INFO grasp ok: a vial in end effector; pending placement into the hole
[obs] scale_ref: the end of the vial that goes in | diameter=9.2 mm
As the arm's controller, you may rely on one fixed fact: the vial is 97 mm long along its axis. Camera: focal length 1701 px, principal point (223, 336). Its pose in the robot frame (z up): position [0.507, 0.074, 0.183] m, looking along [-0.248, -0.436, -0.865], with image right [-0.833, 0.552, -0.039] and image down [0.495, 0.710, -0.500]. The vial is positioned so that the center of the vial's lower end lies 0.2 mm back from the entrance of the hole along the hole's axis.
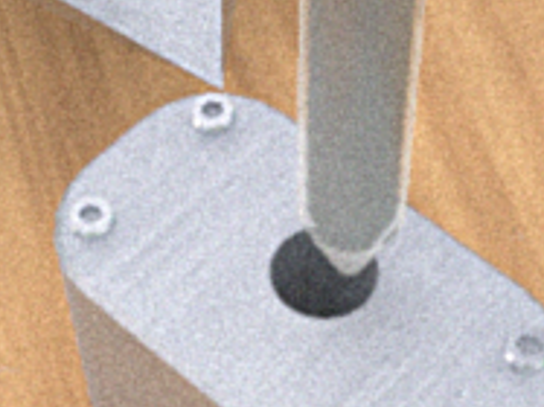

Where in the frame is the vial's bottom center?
(348, 264)

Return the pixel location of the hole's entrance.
(323, 271)

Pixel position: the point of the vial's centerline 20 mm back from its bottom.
(356, 120)

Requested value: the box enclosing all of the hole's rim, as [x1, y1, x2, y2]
[269, 226, 378, 319]

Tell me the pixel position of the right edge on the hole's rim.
(379, 273)

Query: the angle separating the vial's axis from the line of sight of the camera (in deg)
35°

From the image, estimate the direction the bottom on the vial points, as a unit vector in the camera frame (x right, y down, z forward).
[0.03, 0.54, 0.84]

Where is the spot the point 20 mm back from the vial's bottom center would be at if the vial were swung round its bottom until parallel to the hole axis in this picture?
(355, 128)

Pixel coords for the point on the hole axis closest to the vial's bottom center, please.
(323, 270)

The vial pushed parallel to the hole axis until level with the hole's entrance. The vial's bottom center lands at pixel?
(348, 265)

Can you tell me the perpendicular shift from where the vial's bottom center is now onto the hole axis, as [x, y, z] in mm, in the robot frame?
[2.2, -0.7, 0.0]

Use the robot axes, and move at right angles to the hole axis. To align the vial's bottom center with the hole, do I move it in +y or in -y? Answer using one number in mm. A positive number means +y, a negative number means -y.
-0.7

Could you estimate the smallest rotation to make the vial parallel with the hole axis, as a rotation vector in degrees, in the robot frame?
[-2, 2, 0]

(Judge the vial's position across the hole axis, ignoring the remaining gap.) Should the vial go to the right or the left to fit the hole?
It should go to the left.

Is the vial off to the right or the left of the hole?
It's off to the right.

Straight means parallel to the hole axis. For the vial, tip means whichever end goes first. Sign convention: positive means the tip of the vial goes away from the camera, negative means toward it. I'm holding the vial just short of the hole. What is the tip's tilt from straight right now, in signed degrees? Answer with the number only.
-3

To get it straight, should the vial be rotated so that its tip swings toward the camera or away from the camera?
Away from the camera

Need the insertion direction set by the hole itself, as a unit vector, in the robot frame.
[0.00, 0.00, -1.00]

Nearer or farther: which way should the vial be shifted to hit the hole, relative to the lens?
Nearer

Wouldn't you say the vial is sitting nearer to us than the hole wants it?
No

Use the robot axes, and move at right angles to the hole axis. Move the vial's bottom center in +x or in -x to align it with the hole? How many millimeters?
+x, 2.2 mm
